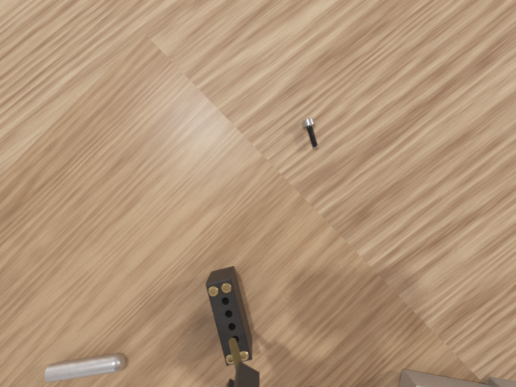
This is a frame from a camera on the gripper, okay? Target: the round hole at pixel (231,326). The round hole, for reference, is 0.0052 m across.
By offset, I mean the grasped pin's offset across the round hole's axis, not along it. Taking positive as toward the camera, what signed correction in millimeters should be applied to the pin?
-2.8 mm

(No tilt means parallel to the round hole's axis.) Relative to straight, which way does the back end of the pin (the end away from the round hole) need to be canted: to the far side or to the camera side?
Far side

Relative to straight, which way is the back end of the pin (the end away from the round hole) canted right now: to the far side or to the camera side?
Camera side

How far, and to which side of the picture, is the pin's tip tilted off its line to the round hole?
11° to the left

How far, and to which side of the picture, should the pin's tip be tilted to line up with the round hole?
11° to the right

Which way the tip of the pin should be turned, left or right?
It should be turned to the right.

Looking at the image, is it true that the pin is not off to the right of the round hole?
No

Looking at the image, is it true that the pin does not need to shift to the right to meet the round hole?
Yes
